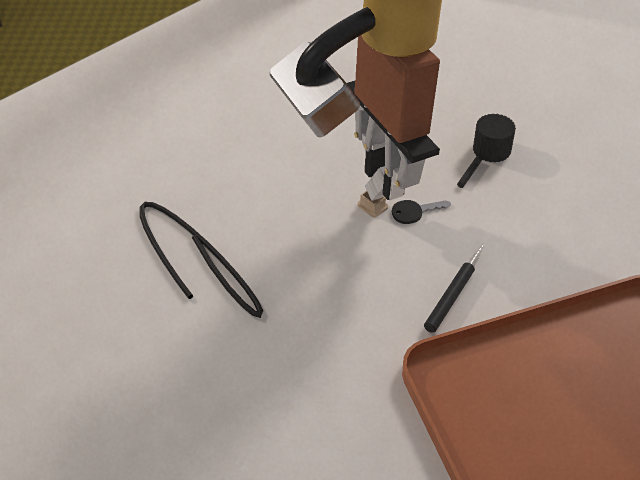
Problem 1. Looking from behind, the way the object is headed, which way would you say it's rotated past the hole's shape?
Clockwise.

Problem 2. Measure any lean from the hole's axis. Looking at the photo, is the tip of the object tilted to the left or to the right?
To the left.

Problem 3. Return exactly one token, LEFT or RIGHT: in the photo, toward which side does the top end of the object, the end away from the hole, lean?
RIGHT

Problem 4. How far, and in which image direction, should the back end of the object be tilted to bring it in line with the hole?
19° to the left

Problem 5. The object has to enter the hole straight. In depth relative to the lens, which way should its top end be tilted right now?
Away from the lens

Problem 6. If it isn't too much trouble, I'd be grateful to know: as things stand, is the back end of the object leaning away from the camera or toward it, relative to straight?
Toward

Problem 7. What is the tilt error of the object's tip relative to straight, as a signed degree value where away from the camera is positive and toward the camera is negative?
+19°
